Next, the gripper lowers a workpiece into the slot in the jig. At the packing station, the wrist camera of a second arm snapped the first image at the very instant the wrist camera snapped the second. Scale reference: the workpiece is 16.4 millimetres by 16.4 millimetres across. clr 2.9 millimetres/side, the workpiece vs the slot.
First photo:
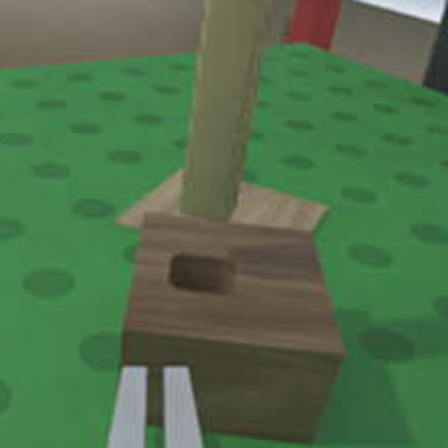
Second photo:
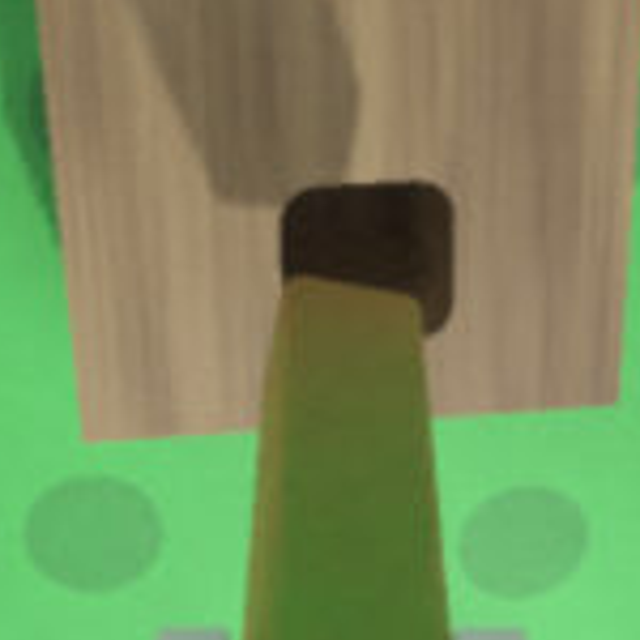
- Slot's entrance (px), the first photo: (202, 273)
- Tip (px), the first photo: (207, 209)
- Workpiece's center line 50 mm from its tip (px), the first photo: (234, 38)
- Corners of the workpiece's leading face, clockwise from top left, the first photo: (190, 197), (235, 206), (226, 222), (178, 212)
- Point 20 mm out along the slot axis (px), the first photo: (211, 219)
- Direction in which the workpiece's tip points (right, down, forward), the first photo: [-0.10, 0.85, 0.51]
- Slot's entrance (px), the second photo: (367, 265)
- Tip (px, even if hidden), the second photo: (341, 347)
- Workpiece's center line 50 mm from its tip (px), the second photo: (341, 581)
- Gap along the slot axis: 20 mm
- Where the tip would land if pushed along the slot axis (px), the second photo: (323, 277)
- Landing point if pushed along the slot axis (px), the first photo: (199, 263)
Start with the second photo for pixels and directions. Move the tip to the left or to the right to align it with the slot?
Right
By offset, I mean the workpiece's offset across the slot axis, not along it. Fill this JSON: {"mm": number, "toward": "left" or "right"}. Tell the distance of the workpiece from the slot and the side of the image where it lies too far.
{"mm": 6, "toward": "left"}
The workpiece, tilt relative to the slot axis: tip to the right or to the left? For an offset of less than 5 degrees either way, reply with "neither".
Right
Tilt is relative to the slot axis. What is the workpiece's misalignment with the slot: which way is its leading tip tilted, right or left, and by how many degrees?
Right, 6.2 degrees
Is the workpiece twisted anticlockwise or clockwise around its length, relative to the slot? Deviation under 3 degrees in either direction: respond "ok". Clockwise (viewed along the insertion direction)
Clockwise
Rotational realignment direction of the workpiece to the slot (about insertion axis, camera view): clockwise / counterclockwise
counterclockwise
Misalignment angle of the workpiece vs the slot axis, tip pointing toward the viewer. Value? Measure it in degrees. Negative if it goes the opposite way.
-2.0
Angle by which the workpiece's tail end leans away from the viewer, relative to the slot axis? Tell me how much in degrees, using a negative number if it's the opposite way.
-2.0
